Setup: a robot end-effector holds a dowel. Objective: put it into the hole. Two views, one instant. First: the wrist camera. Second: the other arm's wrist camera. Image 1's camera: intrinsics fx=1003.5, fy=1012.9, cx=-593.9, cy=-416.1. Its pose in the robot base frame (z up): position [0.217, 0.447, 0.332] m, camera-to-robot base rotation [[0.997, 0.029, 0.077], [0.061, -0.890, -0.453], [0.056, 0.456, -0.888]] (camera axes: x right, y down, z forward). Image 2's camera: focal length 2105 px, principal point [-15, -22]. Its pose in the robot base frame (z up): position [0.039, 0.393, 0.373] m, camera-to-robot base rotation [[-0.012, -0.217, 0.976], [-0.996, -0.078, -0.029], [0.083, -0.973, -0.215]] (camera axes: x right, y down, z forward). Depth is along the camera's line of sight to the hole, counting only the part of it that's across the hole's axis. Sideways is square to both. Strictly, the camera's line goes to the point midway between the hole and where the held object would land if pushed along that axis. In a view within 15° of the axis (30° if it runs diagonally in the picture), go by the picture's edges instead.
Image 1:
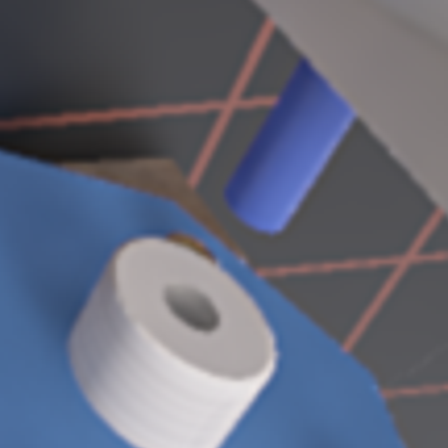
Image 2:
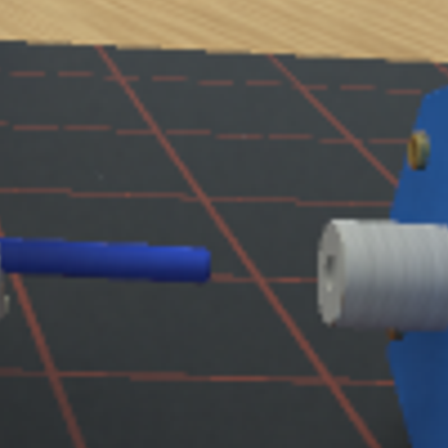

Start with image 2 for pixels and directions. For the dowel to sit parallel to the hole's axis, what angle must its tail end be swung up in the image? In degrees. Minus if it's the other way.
0
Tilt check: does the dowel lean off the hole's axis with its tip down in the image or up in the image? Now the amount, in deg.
0 degrees
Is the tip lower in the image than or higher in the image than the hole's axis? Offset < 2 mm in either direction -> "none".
none
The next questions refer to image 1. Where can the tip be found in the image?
[251, 210]
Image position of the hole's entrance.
[191, 305]
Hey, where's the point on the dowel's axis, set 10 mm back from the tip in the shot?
[291, 145]
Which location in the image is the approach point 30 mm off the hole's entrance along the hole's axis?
[304, 124]
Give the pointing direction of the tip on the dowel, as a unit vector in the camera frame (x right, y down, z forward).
[0.00, 0.89, 0.46]
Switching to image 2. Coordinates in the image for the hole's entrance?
[329, 272]
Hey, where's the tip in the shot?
[208, 266]
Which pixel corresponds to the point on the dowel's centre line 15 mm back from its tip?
[99, 260]
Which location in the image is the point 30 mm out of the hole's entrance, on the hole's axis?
[113, 261]
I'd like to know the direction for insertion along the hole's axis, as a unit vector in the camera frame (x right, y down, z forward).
[0.99, 0.06, 0.09]
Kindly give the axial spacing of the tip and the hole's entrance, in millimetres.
17
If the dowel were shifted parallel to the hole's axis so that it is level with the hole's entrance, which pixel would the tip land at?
[329, 272]
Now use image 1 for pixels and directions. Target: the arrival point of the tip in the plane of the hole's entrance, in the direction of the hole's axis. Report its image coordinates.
[191, 306]
